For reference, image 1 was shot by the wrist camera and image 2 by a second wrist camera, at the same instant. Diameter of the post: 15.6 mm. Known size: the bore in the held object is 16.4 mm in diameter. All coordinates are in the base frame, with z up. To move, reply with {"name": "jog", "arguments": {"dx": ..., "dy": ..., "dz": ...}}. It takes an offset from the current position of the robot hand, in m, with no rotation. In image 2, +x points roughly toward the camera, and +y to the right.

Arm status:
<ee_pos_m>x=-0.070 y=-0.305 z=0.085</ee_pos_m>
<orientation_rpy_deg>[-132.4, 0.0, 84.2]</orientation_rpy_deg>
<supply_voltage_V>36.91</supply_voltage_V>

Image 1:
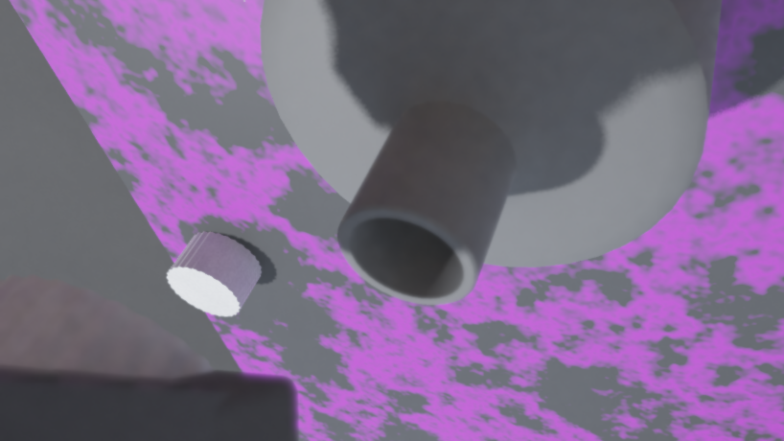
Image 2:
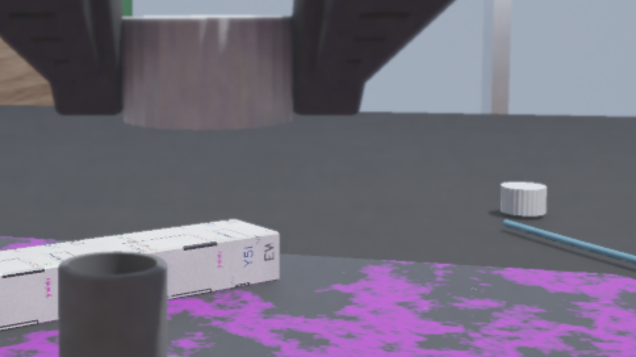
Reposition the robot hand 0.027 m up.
{"name": "jog", "arguments": {"dx": 0.000, "dy": 0.000, "dz": 0.027}}

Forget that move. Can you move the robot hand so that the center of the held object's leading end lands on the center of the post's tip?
{"name": "jog", "arguments": {"dx": -0.013, "dy": -0.012, "dz": -0.022}}
